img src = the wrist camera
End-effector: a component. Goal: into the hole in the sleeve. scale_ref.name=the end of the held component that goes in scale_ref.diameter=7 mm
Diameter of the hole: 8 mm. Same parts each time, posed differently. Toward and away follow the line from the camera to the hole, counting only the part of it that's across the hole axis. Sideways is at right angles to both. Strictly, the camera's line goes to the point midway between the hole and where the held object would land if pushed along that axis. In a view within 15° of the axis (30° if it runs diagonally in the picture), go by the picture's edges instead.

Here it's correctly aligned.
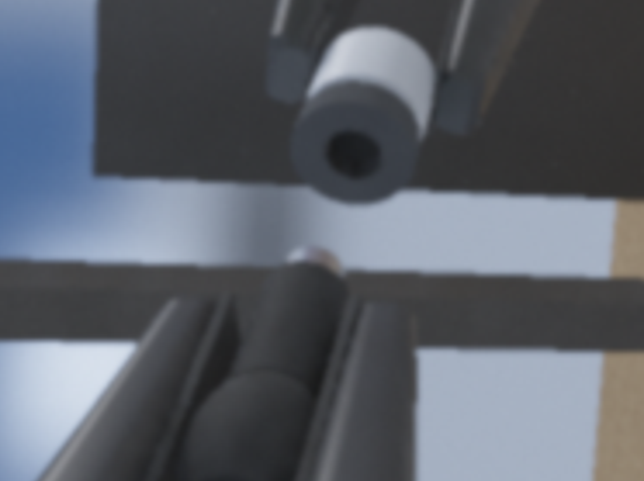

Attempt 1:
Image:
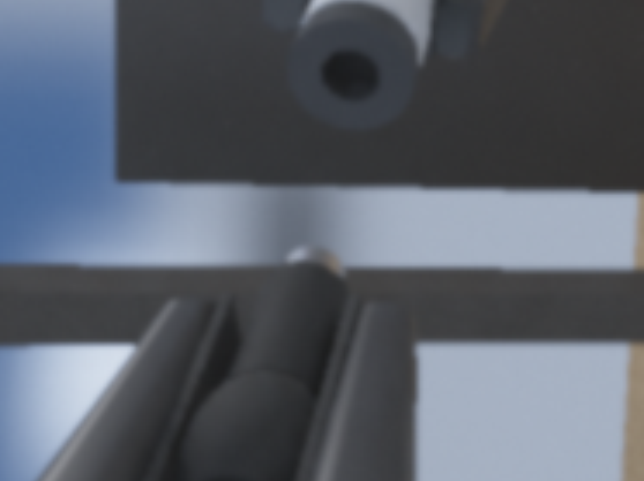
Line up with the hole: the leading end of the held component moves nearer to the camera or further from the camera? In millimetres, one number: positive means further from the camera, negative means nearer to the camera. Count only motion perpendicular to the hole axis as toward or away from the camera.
-10.1
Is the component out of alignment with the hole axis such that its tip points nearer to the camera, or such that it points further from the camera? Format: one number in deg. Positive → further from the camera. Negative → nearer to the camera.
0.0
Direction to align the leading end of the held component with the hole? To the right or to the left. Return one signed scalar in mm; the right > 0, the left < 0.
-3.9
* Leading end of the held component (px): (315, 268)
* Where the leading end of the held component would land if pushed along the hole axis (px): (357, 142)
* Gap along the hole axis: 29.5 mm

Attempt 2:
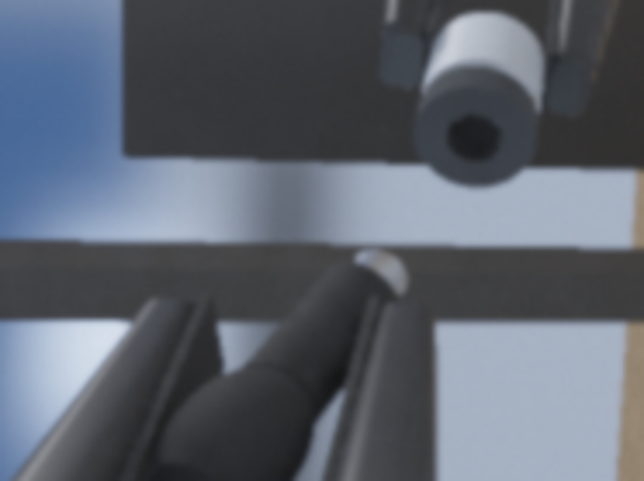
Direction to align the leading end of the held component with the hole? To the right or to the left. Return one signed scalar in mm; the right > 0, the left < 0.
8.2
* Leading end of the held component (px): (382, 272)
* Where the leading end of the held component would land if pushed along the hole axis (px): (415, 137)
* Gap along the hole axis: 30.5 mm

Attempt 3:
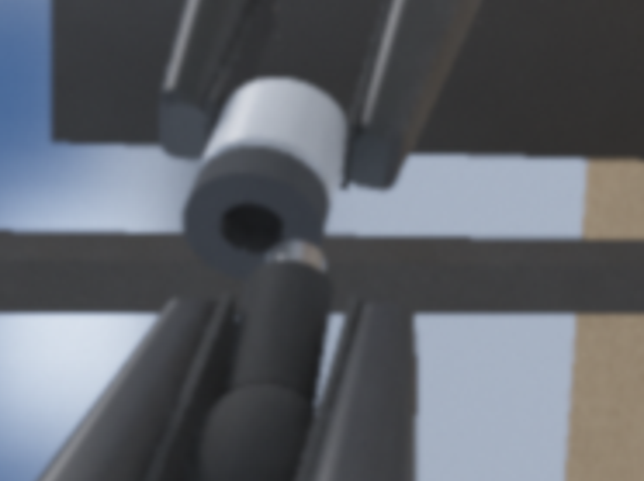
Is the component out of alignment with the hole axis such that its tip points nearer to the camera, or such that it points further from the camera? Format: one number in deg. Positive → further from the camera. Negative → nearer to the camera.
-2.6
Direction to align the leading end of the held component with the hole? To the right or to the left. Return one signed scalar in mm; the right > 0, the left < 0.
-6.2
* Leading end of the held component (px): (296, 261)
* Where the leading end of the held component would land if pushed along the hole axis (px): (305, 229)
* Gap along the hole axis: 6.4 mm

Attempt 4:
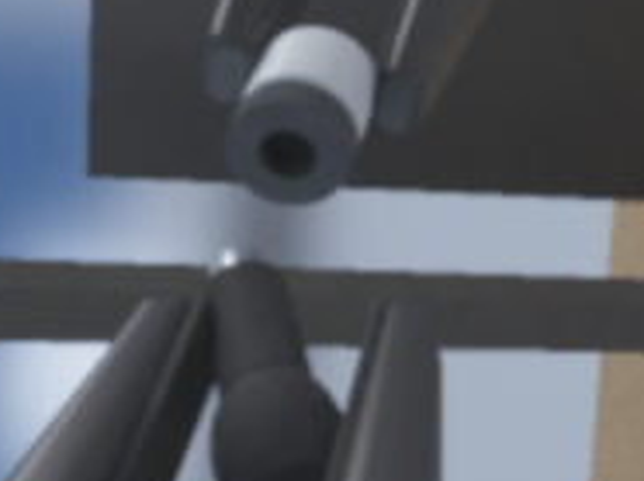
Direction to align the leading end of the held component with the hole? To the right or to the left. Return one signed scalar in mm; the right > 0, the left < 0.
0.2
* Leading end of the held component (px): (239, 269)
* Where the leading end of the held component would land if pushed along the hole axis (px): (286, 154)
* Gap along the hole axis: 26.3 mm

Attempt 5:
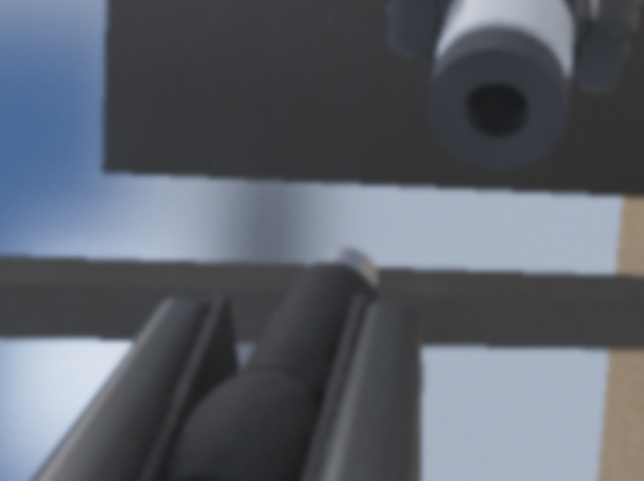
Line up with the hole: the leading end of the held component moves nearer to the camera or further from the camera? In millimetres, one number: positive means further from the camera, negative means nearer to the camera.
-20.4
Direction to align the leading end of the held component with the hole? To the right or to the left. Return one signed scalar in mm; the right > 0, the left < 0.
12.9
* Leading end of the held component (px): (351, 269)
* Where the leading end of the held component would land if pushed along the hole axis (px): (366, 217)
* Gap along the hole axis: 11.2 mm

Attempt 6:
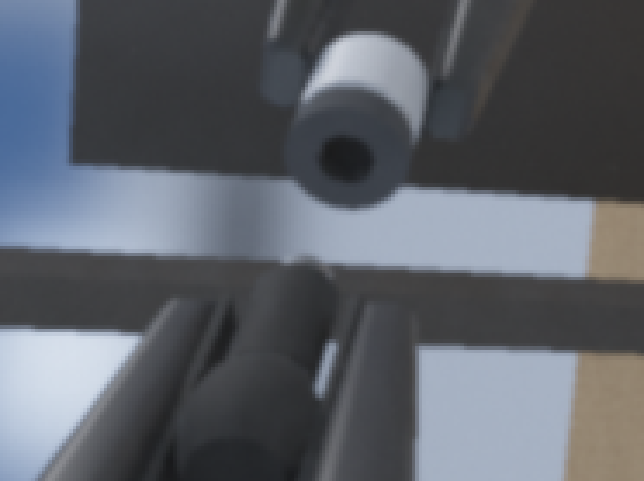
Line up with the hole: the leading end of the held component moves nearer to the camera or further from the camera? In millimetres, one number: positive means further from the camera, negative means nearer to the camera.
0.0
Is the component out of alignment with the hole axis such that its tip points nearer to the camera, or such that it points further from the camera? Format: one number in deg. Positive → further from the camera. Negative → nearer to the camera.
8.7
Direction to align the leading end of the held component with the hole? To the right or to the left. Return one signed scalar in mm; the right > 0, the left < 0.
0.2
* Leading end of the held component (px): (304, 278)
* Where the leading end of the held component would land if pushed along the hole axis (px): (344, 159)
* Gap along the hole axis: 27.4 mm

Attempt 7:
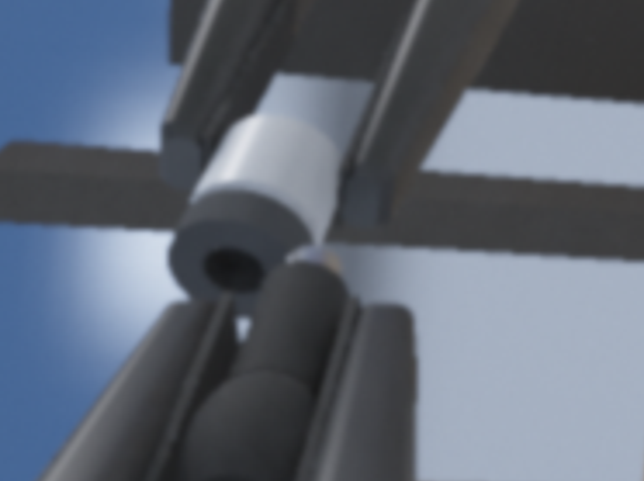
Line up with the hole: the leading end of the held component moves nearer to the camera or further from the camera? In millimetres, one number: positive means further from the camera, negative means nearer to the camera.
9.0
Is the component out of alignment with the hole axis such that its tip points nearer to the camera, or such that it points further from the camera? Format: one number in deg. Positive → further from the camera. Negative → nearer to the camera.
6.3
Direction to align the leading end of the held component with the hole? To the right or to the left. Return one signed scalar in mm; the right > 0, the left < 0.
-9.0
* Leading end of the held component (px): (315, 268)
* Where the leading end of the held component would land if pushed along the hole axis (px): (322, 250)
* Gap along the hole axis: 3.3 mm
